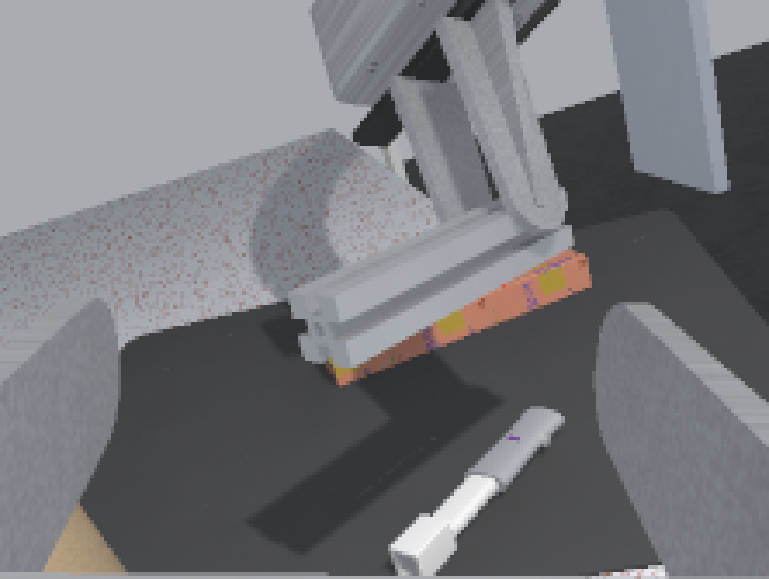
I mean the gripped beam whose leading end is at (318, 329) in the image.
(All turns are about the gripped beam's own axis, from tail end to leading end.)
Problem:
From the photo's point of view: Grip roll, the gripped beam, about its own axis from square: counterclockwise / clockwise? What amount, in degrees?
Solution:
29.7° clockwise
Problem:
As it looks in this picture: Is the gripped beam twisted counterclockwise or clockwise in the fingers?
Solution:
clockwise
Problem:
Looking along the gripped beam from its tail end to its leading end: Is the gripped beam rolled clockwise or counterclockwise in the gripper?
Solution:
counterclockwise
